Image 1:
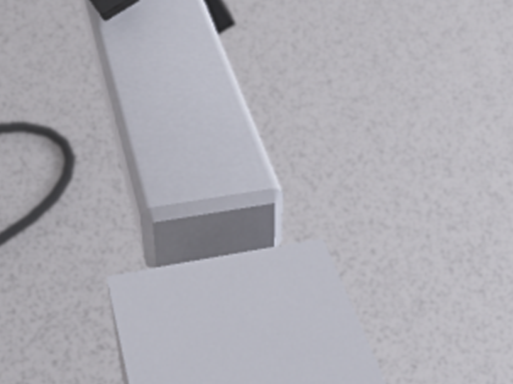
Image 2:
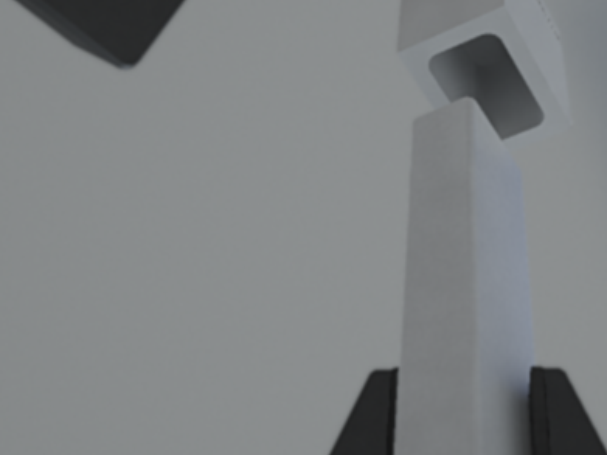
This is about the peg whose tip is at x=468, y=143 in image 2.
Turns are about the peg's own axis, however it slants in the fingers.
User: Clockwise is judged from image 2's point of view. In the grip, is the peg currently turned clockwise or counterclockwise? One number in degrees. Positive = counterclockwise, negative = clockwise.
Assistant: 27

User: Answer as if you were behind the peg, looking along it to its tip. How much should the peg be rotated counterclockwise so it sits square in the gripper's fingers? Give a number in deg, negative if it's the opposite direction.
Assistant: -27

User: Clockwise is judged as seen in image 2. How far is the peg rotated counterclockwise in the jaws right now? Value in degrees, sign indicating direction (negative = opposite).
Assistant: 27

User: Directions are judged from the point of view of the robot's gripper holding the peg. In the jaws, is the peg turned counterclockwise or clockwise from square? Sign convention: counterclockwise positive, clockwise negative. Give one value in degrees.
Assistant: 27
